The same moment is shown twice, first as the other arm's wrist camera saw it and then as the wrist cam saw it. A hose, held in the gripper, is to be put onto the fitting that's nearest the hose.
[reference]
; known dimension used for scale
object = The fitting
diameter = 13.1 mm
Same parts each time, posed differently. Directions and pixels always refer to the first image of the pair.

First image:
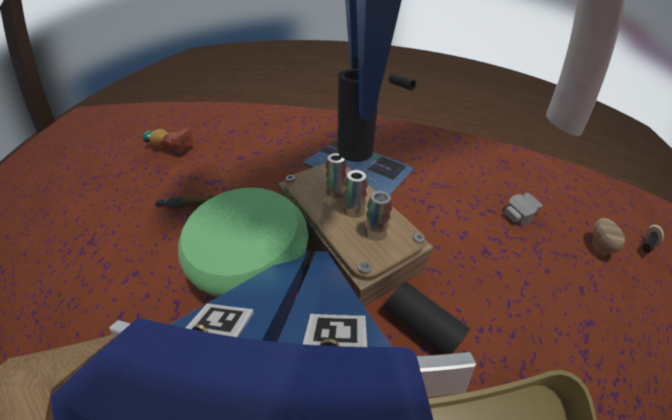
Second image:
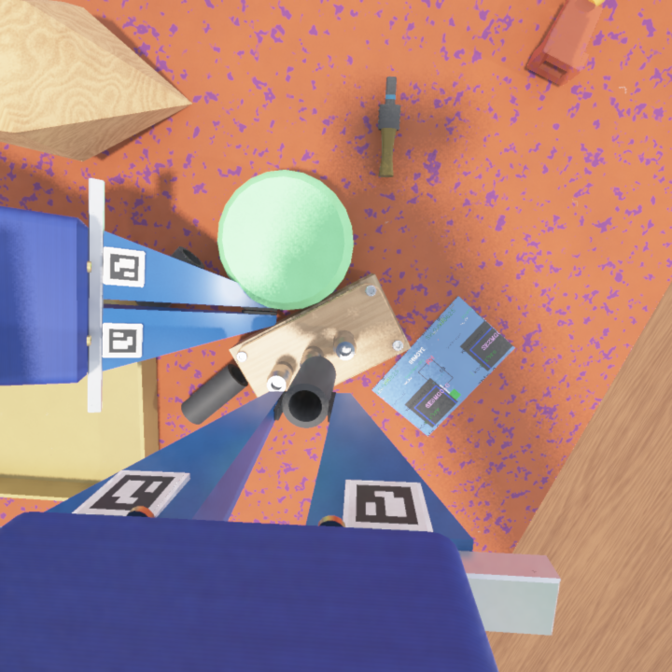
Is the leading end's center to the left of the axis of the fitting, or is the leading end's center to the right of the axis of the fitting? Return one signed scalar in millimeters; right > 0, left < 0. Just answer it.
-1

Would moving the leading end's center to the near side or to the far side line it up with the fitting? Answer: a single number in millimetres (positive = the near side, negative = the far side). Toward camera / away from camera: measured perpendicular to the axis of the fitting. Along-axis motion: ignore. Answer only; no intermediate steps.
4

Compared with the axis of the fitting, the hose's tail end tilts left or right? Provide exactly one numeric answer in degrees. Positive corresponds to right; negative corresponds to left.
1

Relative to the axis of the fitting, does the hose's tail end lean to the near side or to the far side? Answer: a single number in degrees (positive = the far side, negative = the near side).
-4
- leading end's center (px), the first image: [355, 151]
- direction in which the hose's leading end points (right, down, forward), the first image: [0.00, 0.68, 0.73]

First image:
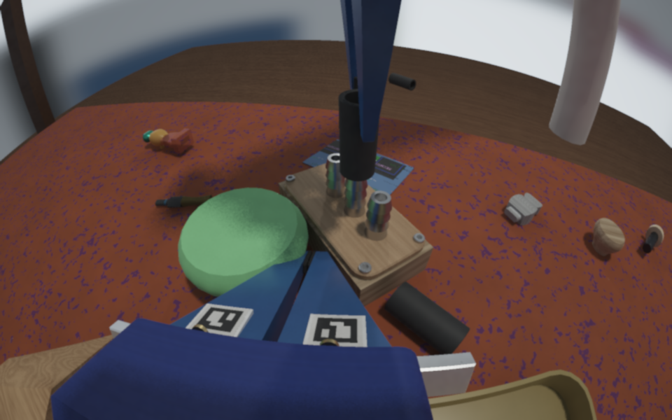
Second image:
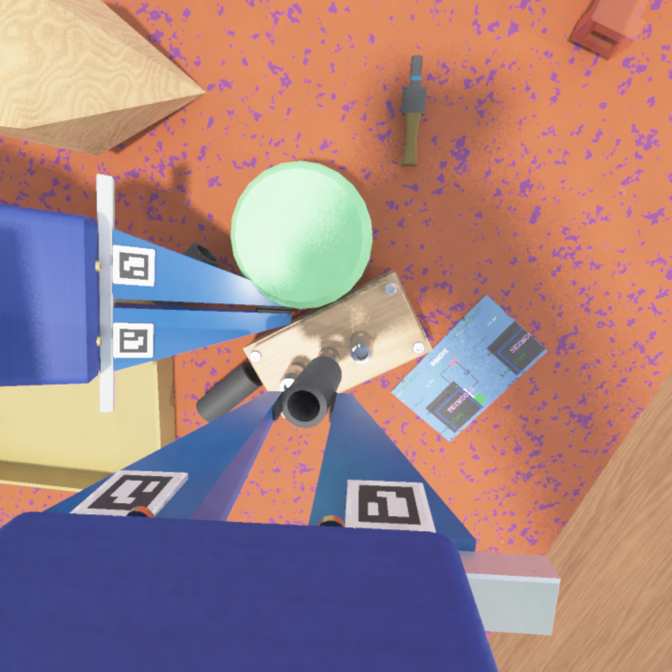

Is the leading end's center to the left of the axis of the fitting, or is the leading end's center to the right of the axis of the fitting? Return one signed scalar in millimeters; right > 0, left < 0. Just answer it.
0

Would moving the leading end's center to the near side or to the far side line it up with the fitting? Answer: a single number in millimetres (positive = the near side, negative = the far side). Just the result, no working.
0

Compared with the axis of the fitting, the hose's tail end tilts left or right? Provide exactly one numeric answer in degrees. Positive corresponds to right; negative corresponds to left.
-1

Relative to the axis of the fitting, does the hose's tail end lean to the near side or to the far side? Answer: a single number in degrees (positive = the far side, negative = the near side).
-5
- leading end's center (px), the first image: [357, 170]
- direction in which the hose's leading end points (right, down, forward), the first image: [0.03, 0.67, 0.74]

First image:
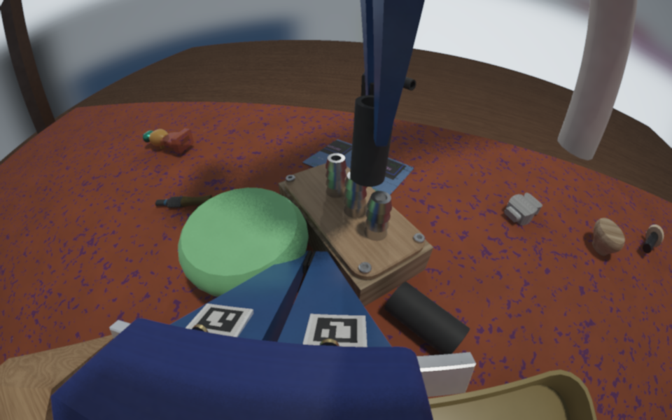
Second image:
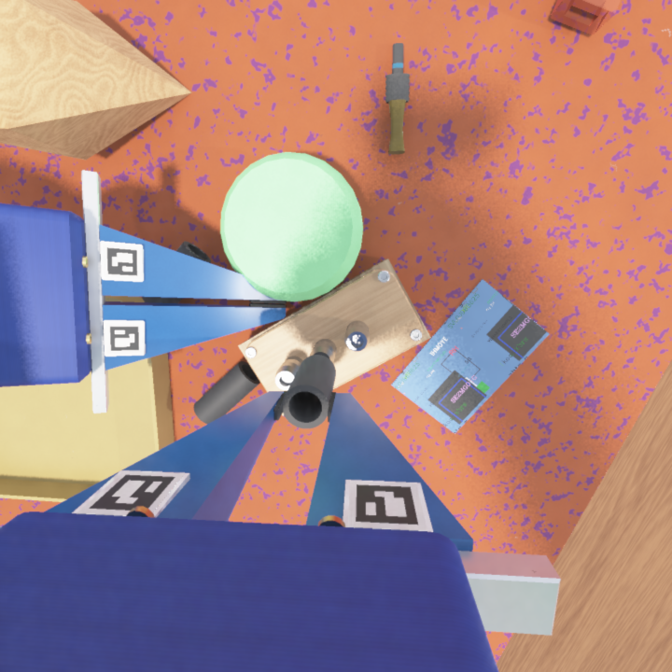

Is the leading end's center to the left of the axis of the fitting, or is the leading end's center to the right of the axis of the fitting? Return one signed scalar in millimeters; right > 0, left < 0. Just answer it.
6

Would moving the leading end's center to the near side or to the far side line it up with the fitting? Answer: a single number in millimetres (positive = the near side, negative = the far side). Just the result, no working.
-1

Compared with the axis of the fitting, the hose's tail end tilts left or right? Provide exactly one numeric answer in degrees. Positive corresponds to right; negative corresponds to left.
2

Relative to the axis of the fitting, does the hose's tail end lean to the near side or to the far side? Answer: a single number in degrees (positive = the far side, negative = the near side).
0
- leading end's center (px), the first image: [367, 176]
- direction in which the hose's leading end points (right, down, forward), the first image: [-0.03, 0.74, 0.68]

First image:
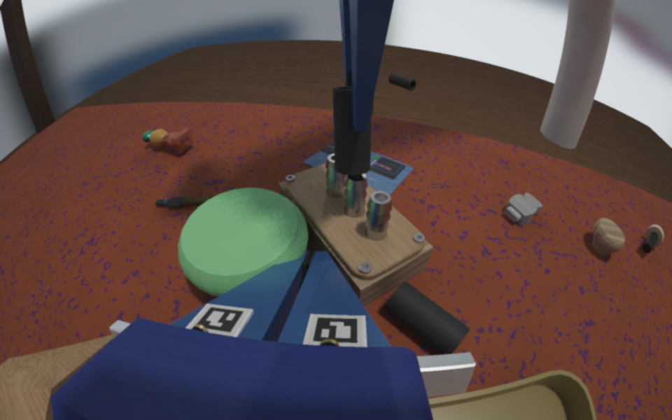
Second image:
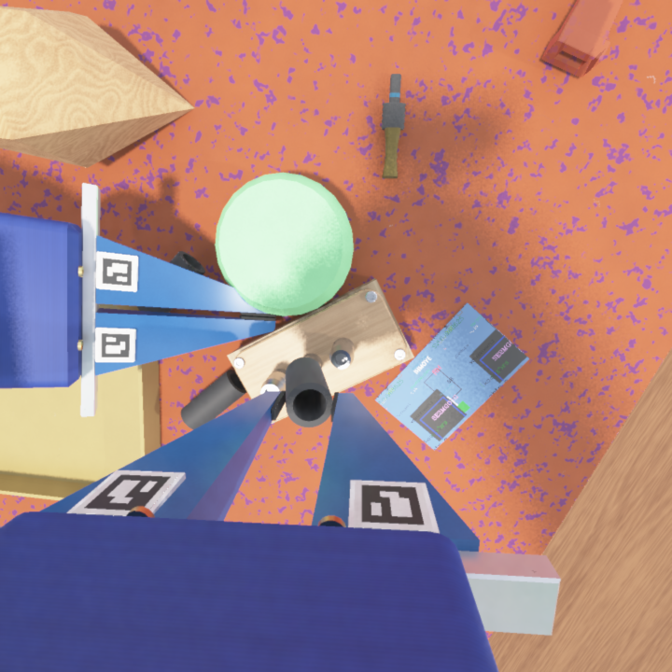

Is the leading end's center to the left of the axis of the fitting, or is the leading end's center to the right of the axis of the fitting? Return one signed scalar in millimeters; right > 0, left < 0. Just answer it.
-2

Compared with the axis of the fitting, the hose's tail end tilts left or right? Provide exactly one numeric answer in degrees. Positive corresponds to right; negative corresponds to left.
-2

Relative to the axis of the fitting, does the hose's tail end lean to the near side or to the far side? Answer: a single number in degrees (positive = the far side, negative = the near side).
12
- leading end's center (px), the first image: [352, 168]
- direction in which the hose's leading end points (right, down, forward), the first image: [0.03, 0.86, 0.51]

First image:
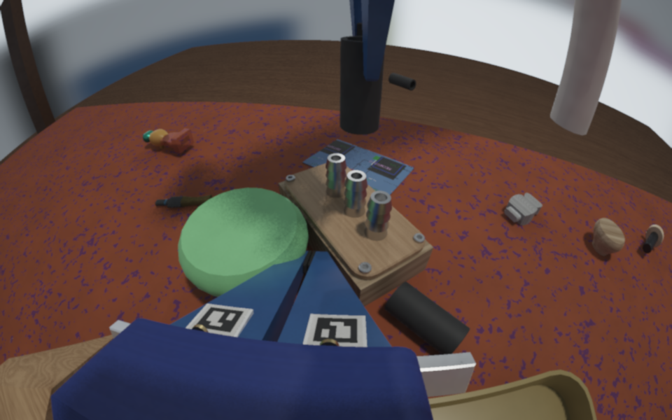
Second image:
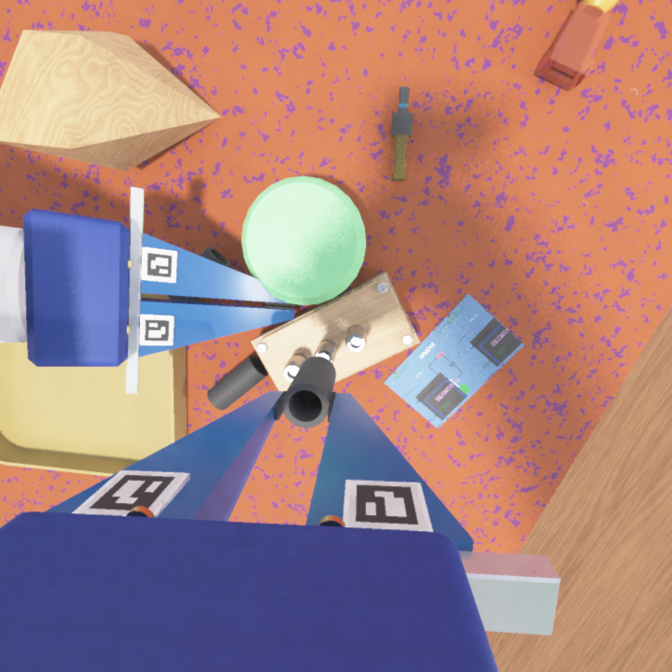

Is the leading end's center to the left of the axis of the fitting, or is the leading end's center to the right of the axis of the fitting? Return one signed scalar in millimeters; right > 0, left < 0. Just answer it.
0

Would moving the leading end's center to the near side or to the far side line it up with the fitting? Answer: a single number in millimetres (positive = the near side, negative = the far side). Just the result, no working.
0

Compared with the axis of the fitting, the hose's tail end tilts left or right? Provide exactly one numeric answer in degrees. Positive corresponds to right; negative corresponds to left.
0

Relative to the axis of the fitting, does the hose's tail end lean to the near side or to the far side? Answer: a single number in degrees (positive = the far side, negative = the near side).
0
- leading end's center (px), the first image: [359, 126]
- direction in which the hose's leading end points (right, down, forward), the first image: [0.00, 0.73, 0.68]
